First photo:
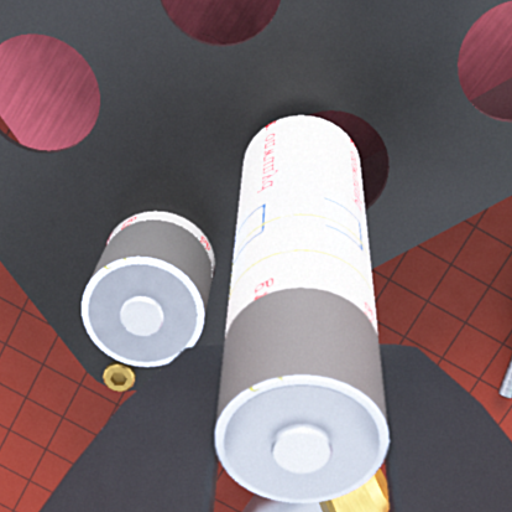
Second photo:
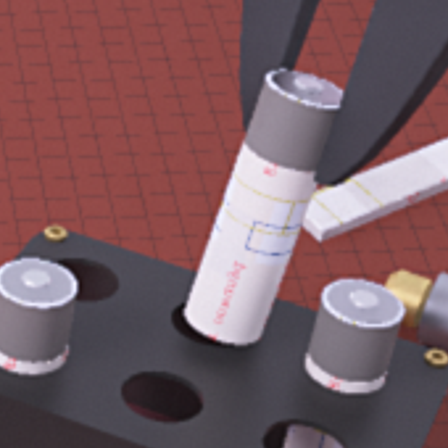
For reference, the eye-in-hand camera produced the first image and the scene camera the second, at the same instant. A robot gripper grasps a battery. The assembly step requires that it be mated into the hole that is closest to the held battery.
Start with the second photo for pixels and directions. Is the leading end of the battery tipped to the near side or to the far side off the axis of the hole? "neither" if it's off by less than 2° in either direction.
near side

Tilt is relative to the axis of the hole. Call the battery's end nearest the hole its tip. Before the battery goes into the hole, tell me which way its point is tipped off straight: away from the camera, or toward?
Toward

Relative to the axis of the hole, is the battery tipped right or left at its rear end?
right

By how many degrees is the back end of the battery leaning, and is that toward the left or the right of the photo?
6.8°, toward the right.

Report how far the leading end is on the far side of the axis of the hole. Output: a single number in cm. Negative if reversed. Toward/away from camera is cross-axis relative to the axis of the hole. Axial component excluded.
-0.44

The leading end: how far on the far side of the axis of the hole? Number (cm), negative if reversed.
-0.44

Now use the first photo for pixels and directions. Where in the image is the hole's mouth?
[330, 167]

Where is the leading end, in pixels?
[301, 168]

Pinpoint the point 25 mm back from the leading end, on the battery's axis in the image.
[301, 243]

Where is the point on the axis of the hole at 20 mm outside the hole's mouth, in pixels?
[334, 205]

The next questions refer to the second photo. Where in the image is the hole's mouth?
[210, 322]

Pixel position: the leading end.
[222, 323]

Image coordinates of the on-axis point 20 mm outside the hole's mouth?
[223, 261]

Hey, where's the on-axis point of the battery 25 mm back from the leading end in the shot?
[251, 243]

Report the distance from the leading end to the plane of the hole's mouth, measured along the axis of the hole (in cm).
0.35

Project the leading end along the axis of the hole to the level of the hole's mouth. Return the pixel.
[220, 334]

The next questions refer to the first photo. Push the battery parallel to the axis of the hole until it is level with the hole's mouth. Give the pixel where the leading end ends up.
[301, 162]

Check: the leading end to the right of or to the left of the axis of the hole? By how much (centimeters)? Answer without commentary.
0.53 cm left

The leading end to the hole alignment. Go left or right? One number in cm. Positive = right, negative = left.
0.53
